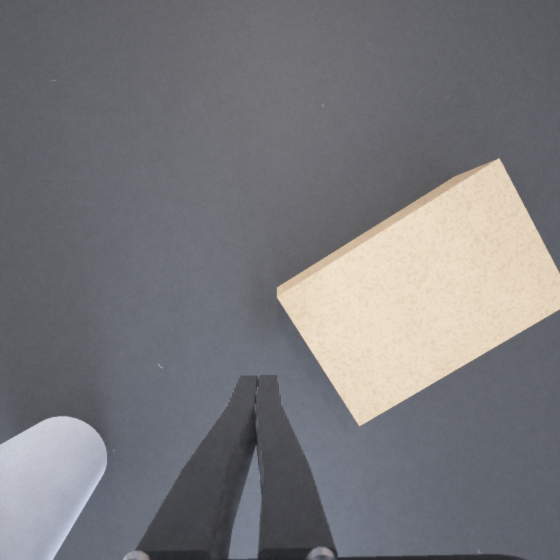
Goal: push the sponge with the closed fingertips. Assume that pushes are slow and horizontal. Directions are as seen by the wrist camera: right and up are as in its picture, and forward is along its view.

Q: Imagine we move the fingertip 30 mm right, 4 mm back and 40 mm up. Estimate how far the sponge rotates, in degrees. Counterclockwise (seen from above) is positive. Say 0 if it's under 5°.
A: -14

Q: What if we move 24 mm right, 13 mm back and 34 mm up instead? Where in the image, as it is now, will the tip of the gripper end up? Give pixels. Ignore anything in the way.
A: [315, 324]

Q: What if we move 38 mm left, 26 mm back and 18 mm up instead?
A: [151, 374]

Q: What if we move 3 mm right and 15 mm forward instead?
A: [267, 383]

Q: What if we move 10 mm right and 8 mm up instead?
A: [281, 377]
